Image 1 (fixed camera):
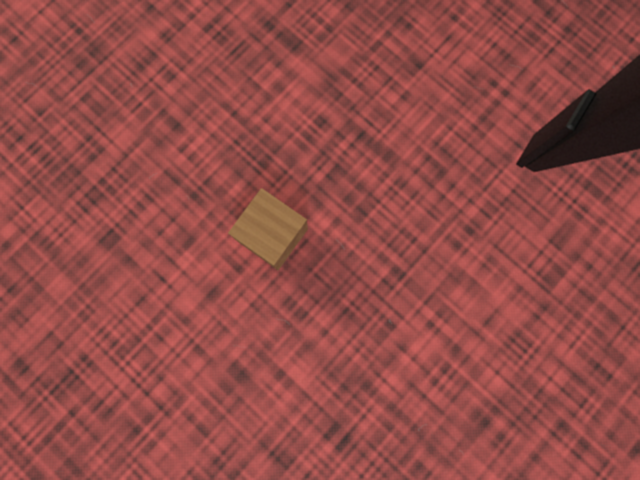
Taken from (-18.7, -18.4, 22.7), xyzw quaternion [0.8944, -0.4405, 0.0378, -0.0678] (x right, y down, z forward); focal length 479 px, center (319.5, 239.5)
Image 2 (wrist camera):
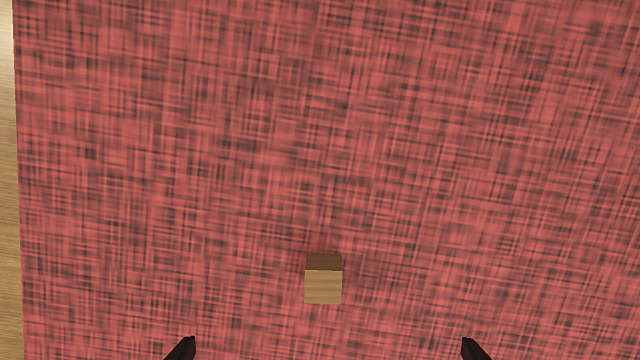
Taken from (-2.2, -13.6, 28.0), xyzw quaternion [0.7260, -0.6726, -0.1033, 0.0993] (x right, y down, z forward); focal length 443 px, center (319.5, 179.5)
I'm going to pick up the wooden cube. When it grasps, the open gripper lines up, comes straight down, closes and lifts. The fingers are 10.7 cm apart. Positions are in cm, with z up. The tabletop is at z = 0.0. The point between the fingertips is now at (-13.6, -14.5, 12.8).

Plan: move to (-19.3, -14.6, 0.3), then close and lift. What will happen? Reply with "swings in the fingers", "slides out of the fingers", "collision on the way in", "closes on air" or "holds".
closes on air

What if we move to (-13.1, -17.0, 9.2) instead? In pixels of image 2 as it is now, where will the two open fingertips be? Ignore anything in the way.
(268, 290) and (493, 291)

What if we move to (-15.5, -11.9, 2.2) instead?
(202, 260) and (368, 261)

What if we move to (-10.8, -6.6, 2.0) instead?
(117, 185) and (290, 185)

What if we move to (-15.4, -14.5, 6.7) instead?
(227, 301) and (423, 302)

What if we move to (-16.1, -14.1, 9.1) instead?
(208, 338) and (422, 339)

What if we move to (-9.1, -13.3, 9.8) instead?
(188, 211) and (432, 211)
